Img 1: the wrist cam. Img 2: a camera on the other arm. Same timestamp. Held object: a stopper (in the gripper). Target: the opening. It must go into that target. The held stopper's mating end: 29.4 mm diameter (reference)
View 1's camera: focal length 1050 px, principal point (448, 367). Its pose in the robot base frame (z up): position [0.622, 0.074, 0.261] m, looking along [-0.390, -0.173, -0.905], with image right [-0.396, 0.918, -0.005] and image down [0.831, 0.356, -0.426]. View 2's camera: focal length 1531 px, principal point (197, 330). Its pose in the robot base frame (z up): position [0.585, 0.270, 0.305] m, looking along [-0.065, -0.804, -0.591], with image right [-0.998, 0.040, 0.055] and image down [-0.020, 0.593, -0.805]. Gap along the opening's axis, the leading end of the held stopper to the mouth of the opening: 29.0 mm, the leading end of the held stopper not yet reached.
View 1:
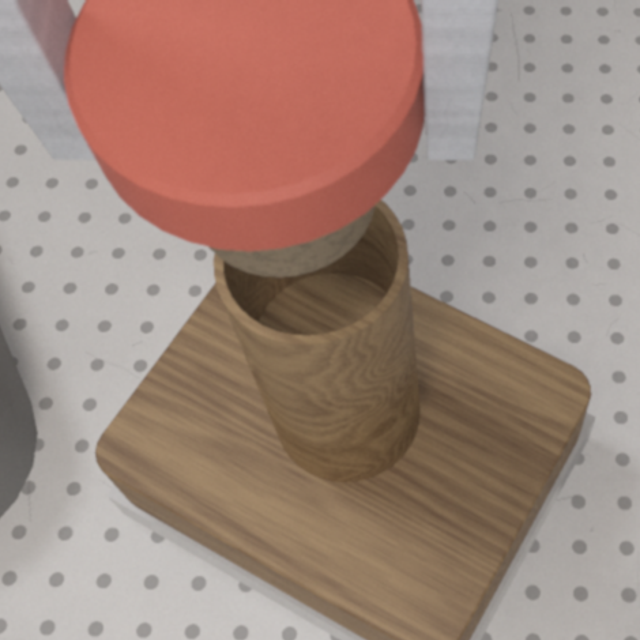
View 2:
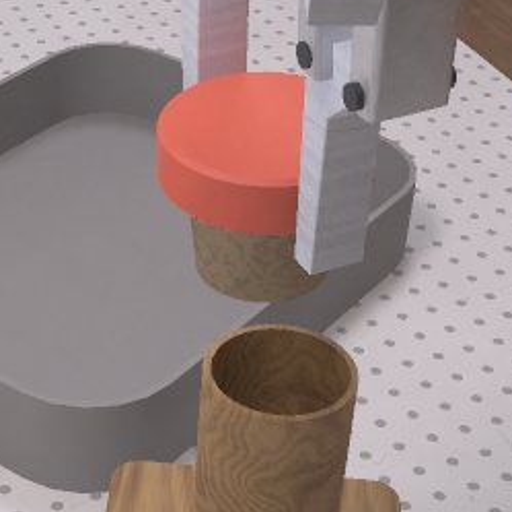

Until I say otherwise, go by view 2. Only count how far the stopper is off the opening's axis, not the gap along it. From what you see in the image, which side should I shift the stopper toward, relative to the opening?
The right
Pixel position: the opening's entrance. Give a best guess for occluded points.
(280, 370)
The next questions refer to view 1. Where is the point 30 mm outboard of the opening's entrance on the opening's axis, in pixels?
(285, 148)
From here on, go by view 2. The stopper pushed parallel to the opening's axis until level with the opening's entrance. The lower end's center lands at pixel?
(250, 378)
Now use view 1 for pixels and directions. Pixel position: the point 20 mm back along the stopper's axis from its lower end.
(260, 108)
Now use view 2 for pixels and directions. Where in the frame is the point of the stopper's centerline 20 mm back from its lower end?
(265, 176)
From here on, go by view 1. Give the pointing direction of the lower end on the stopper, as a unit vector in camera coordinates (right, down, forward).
[0.00, 0.38, 0.93]
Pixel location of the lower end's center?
(284, 194)
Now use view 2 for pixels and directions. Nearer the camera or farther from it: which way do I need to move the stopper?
Farther from it.
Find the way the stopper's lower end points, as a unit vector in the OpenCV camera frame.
[-0.01, 0.79, 0.61]
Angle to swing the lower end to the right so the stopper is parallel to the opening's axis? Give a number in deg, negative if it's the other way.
-2.4
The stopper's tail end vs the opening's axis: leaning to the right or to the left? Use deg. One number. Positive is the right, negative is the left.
-2.4
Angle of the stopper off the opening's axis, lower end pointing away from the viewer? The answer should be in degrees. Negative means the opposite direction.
1.8
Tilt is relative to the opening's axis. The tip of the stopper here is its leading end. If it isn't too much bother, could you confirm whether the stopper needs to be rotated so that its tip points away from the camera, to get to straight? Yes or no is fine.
No
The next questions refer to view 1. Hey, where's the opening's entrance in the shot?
(311, 257)
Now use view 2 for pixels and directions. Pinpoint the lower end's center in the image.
(261, 263)
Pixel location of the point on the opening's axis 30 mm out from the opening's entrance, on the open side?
(293, 251)
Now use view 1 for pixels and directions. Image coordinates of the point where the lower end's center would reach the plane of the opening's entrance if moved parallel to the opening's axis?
(309, 294)
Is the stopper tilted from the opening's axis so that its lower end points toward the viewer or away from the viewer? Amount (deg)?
3.0° away
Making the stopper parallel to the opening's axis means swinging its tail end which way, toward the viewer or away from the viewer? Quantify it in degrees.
3.0° away
